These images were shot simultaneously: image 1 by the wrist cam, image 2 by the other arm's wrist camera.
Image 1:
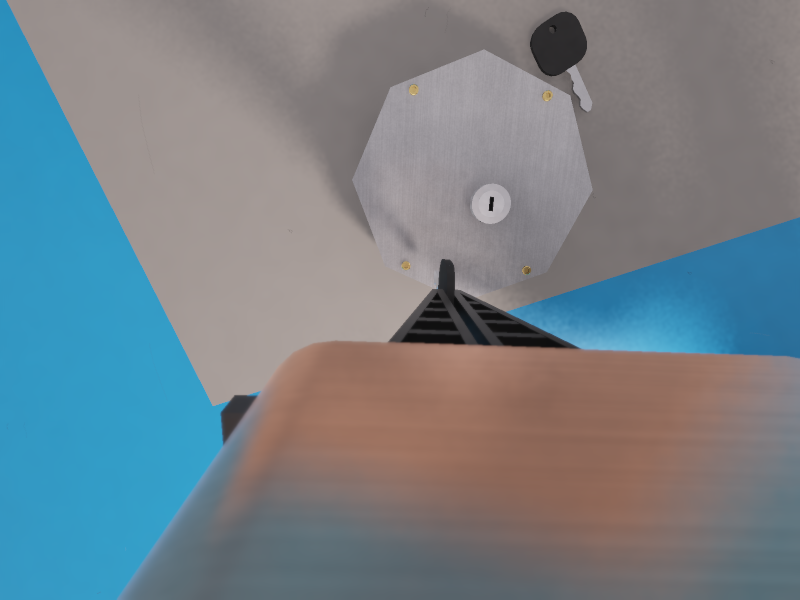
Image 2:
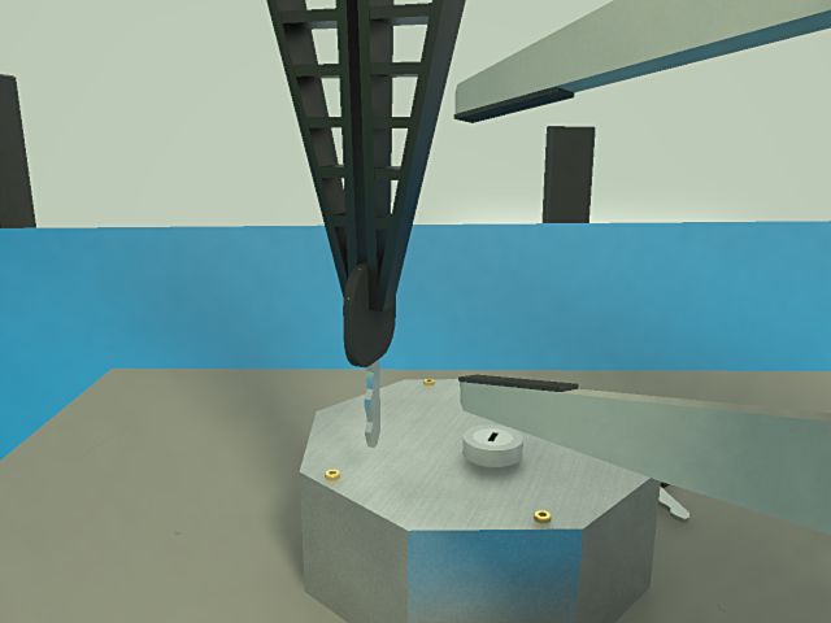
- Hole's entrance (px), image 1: [491, 204]
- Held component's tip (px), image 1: [435, 275]
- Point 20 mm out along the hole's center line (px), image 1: [501, 204]
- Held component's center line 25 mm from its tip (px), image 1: [441, 287]
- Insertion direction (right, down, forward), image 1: [-0.01, -0.25, 0.97]
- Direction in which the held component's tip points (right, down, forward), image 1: [-0.01, -0.25, 0.97]
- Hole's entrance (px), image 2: [493, 437]
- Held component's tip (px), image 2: [372, 445]
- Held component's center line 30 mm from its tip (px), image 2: [371, 344]
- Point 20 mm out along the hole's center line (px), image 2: [495, 377]
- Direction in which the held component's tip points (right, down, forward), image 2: [-0.01, 0.96, 0.27]
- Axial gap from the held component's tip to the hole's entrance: 8 mm
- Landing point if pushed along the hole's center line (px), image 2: [373, 472]
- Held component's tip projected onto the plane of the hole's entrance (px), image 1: [434, 272]

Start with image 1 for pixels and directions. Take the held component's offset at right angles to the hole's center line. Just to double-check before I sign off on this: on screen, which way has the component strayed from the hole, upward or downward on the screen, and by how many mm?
Downward, 34 mm

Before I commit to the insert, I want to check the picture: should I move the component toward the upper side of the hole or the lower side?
Move it toward the upper side in the picture.

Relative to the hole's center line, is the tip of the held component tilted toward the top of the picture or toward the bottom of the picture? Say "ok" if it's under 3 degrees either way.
ok

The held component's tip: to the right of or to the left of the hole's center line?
Left
